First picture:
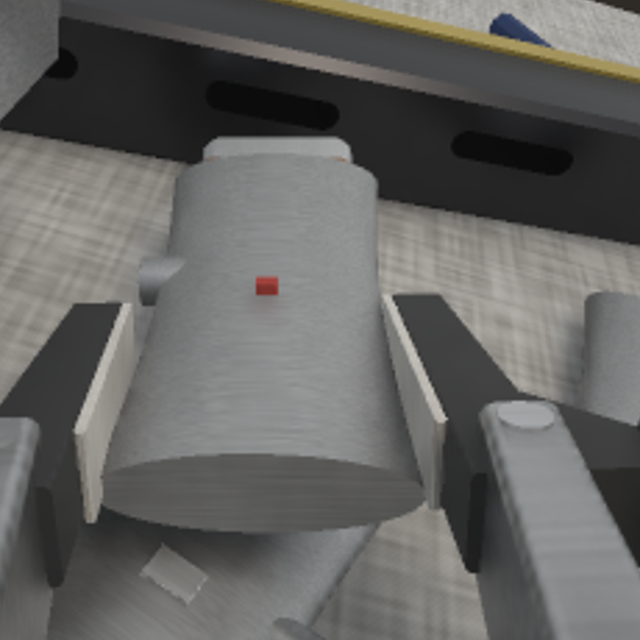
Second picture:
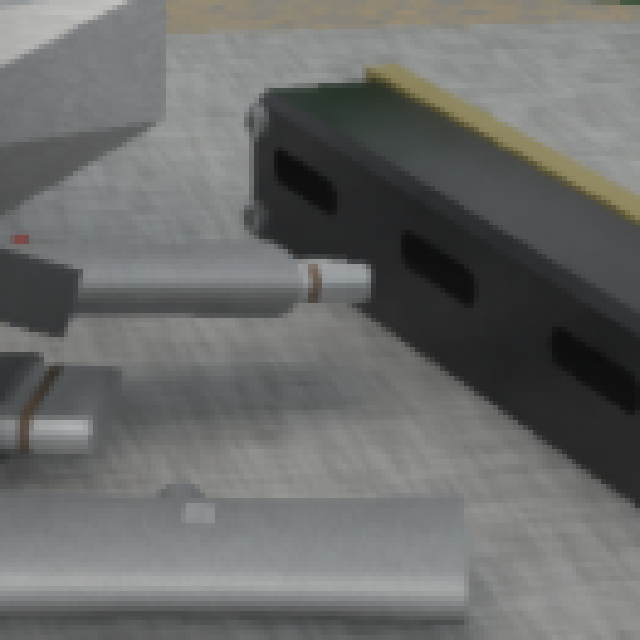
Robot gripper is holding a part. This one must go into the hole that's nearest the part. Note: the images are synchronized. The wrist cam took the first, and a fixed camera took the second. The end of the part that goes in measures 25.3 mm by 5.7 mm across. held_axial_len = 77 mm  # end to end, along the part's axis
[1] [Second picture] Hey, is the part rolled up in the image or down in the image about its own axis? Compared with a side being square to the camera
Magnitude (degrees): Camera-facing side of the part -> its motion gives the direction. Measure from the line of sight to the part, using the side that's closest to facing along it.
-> Down, 3°

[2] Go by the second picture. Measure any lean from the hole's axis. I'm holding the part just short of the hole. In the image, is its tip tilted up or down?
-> Down

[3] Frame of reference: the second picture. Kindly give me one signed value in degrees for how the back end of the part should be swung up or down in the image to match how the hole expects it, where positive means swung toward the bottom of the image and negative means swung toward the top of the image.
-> +7°

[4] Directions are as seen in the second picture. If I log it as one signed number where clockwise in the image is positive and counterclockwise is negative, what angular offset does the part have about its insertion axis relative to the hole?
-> -14°

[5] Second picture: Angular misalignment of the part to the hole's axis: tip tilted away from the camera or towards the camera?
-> Towards

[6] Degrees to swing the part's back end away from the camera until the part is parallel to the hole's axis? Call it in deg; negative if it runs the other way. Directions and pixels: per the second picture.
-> -3

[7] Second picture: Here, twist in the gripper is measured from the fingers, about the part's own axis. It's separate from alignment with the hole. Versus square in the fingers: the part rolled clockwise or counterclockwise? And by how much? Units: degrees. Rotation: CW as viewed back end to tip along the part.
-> 0°

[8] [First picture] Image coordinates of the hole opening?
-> (273, 106)

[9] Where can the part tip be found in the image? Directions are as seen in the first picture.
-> (277, 151)

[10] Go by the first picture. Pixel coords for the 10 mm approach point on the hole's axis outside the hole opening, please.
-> (275, 133)

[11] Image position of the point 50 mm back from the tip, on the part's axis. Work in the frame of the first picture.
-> (267, 327)

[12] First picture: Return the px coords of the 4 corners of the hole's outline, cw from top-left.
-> (209, 77), (342, 104), (333, 132), (203, 107)

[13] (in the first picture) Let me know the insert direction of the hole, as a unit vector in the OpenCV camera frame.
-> [-0.04, -0.65, 0.76]

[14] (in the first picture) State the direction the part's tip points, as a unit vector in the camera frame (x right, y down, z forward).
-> [0.03, -0.56, 0.82]

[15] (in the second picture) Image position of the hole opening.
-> (437, 267)

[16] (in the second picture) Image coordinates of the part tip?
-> (342, 279)

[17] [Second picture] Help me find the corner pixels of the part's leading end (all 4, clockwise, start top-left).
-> (316, 258), (371, 265), (370, 302), (315, 293)

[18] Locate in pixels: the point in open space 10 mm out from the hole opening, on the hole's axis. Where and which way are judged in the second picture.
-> (378, 275)

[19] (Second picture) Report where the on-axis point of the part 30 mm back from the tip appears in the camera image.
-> (149, 279)

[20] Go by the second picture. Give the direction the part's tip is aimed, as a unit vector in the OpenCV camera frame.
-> [0.88, 0.02, 0.47]

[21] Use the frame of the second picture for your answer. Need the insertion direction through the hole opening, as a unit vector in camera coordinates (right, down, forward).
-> [0.85, -0.09, 0.52]

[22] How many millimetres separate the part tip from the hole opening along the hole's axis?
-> 16 mm

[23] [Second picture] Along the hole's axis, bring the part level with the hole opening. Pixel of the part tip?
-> (437, 267)

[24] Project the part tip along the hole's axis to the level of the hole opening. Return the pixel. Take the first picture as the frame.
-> (273, 106)
